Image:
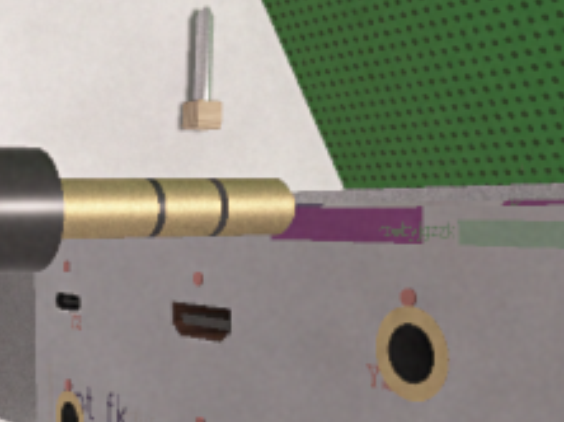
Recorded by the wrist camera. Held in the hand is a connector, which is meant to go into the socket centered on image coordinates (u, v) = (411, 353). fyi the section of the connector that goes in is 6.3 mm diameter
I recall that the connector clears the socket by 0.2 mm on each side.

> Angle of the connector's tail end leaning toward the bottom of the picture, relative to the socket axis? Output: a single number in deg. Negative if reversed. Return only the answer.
0
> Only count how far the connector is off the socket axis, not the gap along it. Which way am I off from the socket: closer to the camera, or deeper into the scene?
Deeper into the scene.
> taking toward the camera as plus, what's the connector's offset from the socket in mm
-4 mm
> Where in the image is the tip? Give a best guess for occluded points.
(281, 206)
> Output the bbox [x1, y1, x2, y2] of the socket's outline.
[388, 323, 434, 384]
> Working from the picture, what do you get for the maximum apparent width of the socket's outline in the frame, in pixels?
62 px
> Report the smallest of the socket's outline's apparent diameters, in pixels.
46 px
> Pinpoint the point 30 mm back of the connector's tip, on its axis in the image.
(34, 209)
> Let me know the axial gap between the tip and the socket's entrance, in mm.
12 mm
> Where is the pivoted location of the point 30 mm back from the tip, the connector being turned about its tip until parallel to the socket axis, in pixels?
(34, 208)
